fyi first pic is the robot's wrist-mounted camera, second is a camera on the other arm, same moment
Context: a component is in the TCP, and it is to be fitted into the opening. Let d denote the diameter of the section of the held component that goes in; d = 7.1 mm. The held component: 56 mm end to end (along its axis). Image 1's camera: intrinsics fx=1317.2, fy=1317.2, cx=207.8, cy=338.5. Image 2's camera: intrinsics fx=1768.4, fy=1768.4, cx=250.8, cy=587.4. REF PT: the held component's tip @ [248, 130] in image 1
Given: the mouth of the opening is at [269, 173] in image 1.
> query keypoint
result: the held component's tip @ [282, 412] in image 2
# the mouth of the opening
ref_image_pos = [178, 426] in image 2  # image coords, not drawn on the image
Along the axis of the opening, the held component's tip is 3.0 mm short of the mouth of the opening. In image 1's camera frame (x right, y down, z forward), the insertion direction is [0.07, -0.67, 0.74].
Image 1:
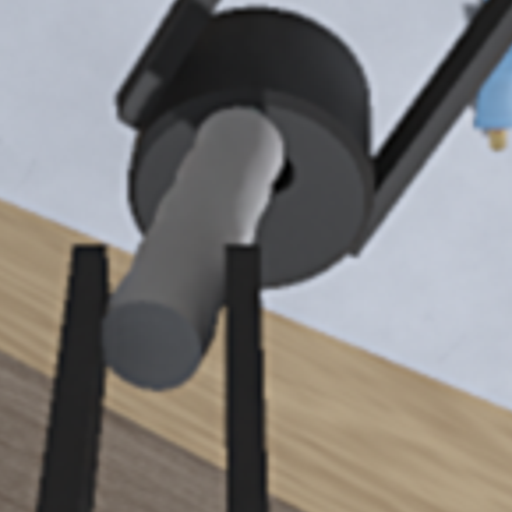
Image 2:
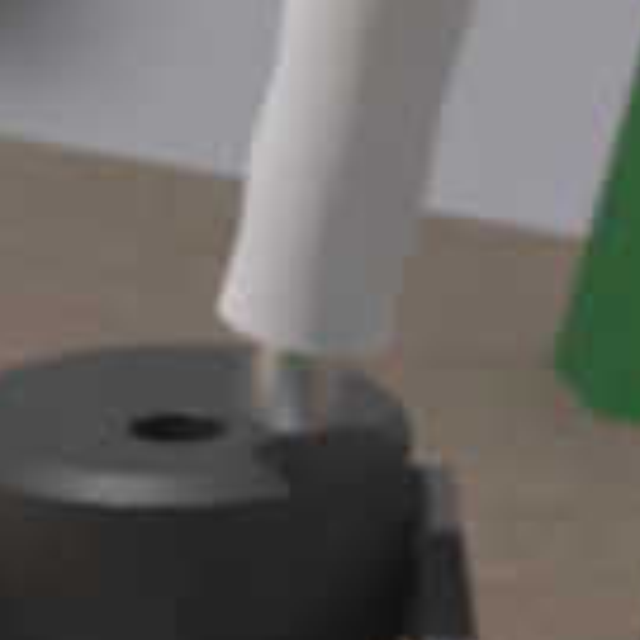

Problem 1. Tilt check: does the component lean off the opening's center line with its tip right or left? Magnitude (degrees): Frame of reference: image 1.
8° right
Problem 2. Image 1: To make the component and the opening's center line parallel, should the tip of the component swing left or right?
Left
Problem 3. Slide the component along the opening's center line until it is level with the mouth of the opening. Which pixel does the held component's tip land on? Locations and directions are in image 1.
[249, 118]
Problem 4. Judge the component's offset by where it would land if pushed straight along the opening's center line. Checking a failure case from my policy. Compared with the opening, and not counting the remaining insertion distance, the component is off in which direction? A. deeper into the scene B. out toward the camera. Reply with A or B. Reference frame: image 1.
B
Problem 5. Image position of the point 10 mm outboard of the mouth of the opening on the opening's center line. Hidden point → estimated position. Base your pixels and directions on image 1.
[266, 216]
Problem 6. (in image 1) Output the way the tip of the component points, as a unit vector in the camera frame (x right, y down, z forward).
[0.20, -0.52, 0.83]
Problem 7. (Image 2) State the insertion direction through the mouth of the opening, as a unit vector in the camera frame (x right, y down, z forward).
[0.00, 0.92, 0.40]
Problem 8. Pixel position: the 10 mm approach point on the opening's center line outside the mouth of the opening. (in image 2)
[176, 292]
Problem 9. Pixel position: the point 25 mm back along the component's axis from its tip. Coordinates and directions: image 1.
[211, 211]
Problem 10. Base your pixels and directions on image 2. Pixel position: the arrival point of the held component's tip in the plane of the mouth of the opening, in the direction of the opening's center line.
[282, 453]
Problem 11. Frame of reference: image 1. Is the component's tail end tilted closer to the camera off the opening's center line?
Yes
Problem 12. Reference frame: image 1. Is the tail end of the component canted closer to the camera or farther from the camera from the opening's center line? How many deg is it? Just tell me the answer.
10° closer
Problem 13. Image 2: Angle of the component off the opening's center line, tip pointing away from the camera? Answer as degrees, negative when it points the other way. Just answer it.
4
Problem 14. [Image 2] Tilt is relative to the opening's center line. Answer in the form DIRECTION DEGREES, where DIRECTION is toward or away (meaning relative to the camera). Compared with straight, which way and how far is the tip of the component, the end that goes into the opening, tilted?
away 4
